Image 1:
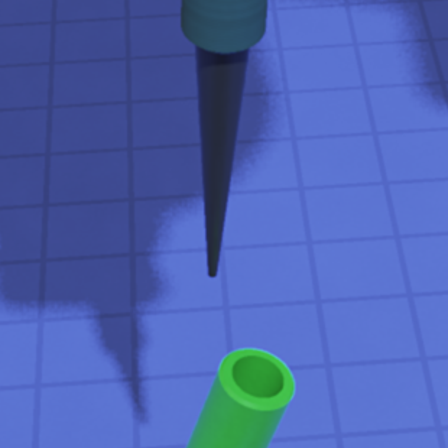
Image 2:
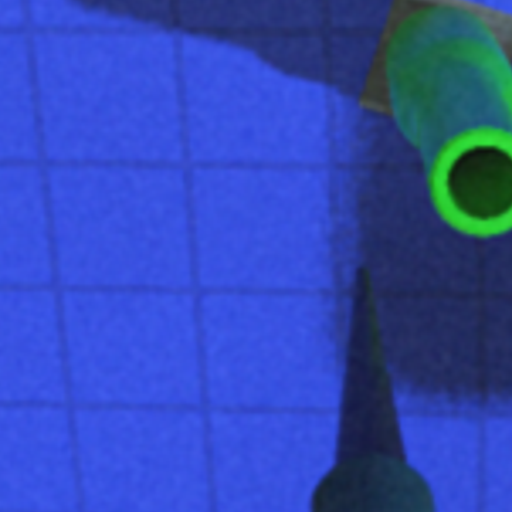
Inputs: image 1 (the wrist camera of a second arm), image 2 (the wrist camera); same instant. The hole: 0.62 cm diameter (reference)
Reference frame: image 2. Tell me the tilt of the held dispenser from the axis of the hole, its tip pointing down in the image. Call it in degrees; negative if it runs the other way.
-13

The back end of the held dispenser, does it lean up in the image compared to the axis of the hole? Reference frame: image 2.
no

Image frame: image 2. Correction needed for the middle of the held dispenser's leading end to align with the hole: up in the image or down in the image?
up

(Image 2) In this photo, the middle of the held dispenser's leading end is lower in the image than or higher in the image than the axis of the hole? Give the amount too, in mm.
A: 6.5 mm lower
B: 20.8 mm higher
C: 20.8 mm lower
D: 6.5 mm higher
A

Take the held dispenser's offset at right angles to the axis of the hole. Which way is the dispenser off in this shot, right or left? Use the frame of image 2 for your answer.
It's off to the left.

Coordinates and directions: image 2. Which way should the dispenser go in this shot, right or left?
It should go right.
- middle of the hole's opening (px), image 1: [258, 376]
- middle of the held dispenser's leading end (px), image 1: [212, 274]
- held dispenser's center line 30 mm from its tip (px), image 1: [221, 68]
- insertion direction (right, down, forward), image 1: [-0.28, 0.64, 0.71]
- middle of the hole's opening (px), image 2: [484, 182]
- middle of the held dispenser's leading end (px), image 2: [361, 273]
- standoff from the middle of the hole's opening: 4.9 mm
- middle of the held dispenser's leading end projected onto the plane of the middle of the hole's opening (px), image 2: [361, 259]
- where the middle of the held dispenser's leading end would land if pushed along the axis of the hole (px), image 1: [201, 302]

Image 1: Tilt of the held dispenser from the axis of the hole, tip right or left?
right

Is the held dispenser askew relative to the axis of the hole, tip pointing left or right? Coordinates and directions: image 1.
right
